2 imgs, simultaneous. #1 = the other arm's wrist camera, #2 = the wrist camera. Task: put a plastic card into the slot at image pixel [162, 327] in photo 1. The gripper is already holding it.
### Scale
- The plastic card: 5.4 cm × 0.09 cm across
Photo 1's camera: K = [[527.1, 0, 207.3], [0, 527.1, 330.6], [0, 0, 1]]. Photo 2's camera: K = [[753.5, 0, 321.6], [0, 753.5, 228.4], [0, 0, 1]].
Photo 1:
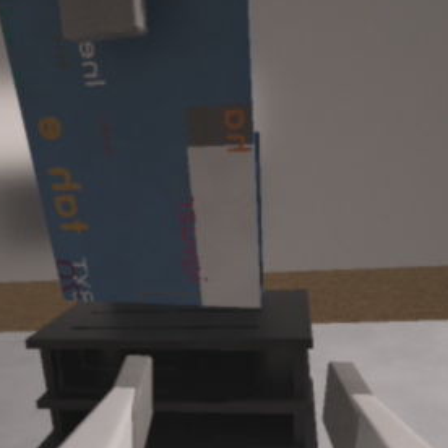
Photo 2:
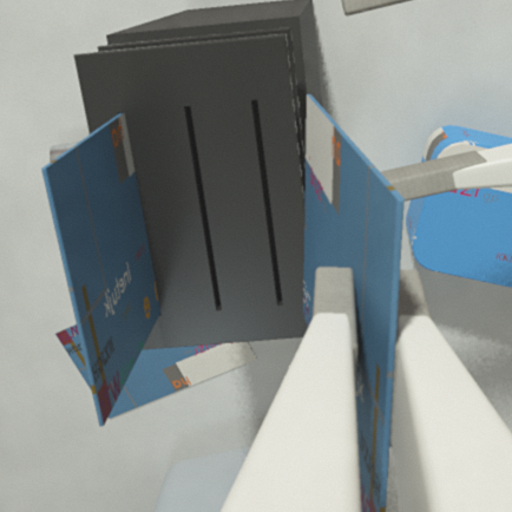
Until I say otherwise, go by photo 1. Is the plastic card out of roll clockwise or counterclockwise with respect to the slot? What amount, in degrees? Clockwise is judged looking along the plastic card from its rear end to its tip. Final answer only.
clockwise, 7°
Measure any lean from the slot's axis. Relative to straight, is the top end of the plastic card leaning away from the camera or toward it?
It leans 9 degrees toward the camera.
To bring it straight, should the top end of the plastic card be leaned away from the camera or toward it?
Lean it 9 degrees away from the camera.
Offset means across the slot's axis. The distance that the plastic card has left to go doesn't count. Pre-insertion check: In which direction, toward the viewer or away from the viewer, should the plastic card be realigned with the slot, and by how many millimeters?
Away from the viewer, 10.7 mm
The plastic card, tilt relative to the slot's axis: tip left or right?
right
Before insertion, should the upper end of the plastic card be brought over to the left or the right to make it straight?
right
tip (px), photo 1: (157, 303)
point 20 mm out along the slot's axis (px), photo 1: (155, 258)
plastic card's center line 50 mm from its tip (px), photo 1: (128, 93)
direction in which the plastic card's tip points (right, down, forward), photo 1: [0.08, 0.88, 0.47]
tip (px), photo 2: (306, 208)
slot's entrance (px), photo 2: (267, 207)
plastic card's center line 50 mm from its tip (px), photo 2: (342, 290)
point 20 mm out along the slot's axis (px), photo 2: (260, 234)
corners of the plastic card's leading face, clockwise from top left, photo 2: (306, 100), (310, 100), (306, 306), (303, 306)
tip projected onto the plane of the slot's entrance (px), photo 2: (308, 195)
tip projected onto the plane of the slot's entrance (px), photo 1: (160, 340)
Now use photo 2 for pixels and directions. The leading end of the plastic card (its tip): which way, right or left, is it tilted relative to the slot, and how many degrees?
Left, 9°
